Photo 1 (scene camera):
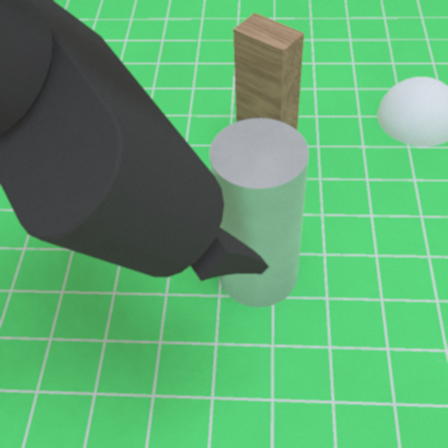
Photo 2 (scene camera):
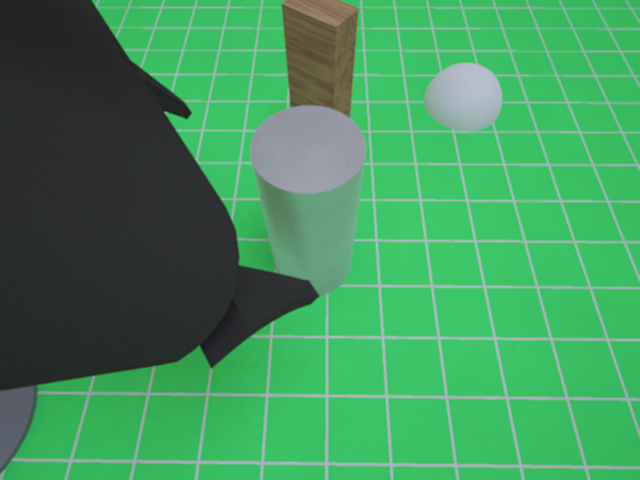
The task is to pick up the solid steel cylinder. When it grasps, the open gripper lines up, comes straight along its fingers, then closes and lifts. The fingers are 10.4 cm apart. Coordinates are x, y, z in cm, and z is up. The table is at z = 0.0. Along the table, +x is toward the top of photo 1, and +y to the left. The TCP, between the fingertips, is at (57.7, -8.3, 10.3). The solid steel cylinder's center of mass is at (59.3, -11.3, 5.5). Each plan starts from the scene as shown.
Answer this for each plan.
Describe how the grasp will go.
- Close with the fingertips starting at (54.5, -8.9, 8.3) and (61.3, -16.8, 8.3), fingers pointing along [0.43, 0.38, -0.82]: It slips out as the fingers close.
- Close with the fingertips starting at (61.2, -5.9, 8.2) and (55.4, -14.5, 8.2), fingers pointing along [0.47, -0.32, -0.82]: It slips out of the fingers as they lift.
